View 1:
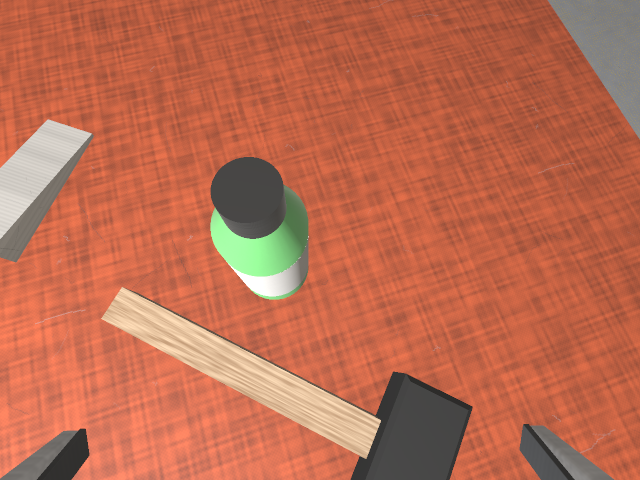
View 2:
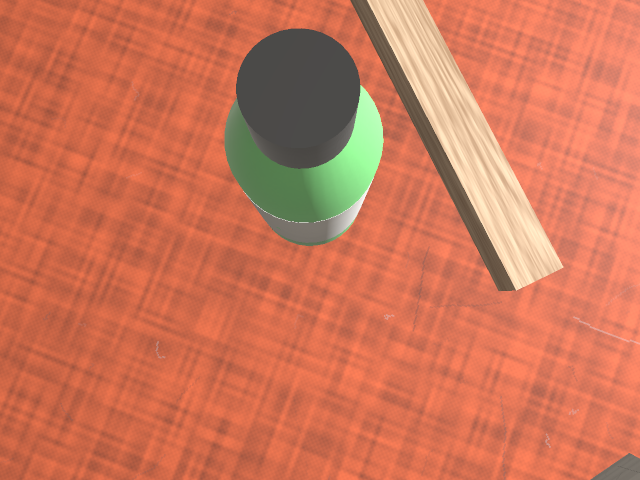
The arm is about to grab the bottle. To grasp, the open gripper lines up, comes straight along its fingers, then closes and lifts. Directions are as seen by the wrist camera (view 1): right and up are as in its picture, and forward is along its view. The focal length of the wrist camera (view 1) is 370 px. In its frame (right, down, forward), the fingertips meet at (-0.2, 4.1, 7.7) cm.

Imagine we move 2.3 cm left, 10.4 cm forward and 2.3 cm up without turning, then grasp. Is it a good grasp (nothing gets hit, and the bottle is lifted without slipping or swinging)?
No
